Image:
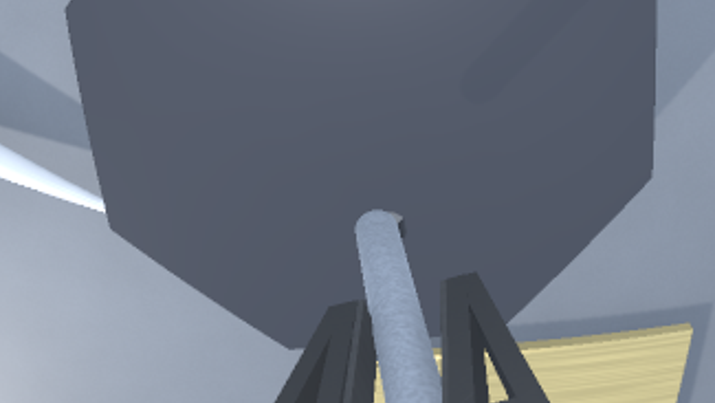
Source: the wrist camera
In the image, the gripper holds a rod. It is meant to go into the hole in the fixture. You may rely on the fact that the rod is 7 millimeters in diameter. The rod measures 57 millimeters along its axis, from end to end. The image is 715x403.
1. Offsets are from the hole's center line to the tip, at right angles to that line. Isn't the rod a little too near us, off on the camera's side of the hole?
Yes
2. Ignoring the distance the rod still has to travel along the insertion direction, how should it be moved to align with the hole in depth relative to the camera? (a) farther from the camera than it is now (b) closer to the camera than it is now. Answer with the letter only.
a
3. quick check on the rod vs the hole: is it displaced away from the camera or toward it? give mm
toward the camera, 7.5 mm
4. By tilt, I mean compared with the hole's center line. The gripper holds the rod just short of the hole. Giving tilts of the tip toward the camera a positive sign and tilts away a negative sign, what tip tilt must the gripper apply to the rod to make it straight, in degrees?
+2°
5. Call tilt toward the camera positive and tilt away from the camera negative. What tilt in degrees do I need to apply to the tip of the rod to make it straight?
+2°
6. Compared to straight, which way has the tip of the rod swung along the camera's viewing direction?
Away from the camera
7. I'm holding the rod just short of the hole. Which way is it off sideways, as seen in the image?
Left.
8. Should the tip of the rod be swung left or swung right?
It should be swung right.
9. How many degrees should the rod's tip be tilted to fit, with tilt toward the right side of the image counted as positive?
4°
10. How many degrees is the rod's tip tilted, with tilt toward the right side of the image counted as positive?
-4°
